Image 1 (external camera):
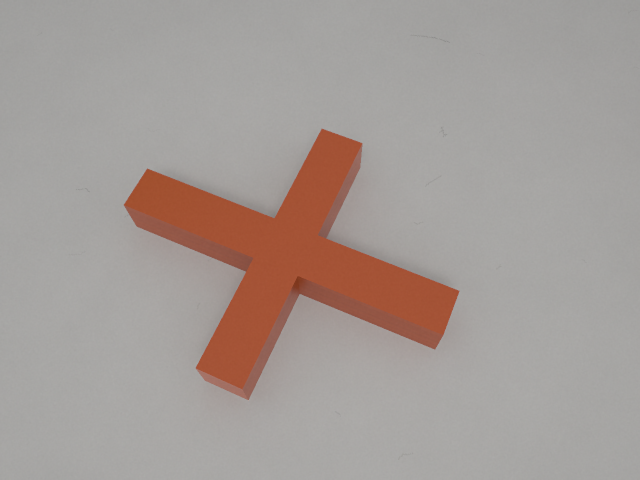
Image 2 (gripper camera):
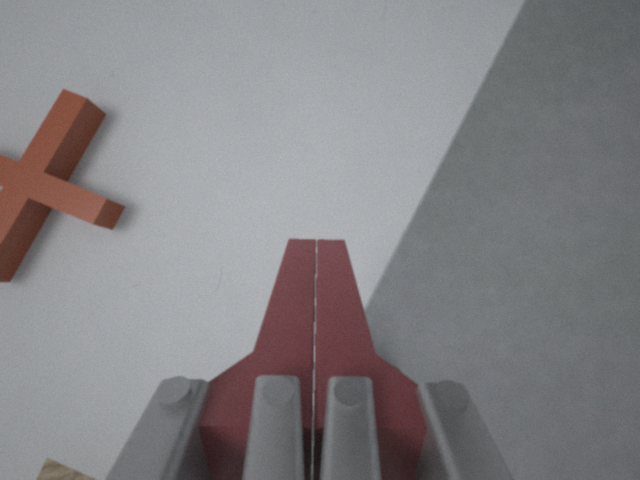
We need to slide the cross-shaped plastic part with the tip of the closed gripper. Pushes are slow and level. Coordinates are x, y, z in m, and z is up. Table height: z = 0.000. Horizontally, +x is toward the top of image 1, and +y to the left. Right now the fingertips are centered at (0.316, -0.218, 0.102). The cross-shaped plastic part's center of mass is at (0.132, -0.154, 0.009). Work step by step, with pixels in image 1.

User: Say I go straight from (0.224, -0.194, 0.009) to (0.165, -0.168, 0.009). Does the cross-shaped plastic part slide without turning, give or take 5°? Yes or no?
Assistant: Center of mass: (287, 256)
Path: (380, 71) to (324, 183)
The line of the push goes through the center of mass.
That leaves almost no lever to turn it.
Answer: Yes
